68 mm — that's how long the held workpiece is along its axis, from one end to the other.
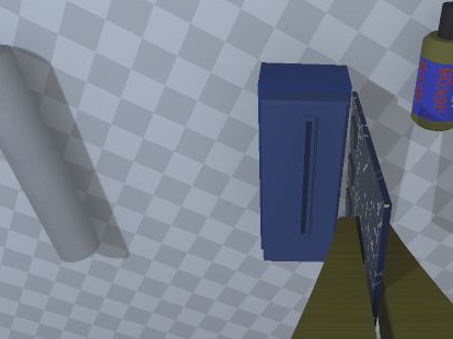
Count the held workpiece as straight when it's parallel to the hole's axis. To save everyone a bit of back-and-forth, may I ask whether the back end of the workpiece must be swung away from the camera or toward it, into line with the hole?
Away

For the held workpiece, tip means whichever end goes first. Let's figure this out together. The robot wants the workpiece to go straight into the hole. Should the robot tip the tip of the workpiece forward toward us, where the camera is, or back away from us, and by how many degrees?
Forward toward us, 4 degrees.

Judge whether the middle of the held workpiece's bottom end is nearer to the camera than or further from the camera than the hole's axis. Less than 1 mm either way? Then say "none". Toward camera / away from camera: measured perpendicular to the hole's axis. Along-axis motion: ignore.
nearer

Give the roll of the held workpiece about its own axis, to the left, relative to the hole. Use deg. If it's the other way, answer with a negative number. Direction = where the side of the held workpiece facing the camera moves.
2

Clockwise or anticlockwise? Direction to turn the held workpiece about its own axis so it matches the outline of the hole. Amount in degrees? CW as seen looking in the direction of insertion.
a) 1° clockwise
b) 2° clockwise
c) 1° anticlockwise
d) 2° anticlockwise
b

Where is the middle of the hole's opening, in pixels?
(305, 182)

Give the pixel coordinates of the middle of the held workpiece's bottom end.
(349, 164)

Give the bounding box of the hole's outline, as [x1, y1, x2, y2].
[300, 121, 312, 233]

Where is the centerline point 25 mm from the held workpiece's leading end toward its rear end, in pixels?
(356, 201)

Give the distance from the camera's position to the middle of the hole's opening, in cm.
18.7 cm

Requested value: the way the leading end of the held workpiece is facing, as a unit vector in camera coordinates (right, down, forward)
[0.00, -0.52, 0.85]

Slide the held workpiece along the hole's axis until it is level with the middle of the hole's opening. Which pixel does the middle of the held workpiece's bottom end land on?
(346, 147)

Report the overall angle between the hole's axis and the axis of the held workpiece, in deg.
4
